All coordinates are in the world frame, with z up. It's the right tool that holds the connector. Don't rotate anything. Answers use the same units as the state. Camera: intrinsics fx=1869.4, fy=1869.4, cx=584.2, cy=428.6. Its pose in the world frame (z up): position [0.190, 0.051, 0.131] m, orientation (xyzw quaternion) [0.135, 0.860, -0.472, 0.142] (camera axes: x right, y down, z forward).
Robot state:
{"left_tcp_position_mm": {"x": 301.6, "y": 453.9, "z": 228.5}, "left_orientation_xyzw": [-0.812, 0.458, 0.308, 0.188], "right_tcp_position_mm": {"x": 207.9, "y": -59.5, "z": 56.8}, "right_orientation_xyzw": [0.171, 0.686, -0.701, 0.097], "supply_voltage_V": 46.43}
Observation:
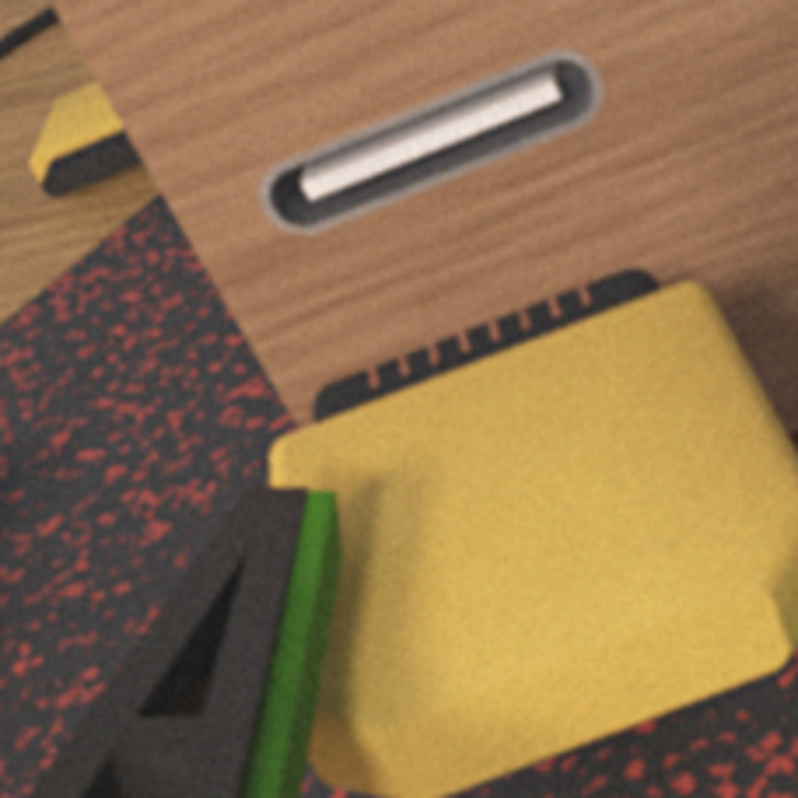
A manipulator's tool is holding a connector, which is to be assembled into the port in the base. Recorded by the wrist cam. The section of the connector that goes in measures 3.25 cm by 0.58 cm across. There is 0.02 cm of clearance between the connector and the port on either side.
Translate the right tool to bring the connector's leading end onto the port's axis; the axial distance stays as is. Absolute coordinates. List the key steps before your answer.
Now at {"x": 207.9, "y": -59.5, "z": 56.8}
Move by {"x": 0.4, "y": 0.0, "z": 11.3}
x: 207.9 + 0.4 = 208.3
y: -59.5 + 0.0 = -59.5
z: 56.8 + 11.3 = 68.1
=> {"x": 208.3, "y": -59.5, "z": 68.1}
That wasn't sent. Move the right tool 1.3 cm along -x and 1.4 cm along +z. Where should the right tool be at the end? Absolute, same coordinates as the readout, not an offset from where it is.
{"x": 194.9, "y": -59.5, "z": 70.8}
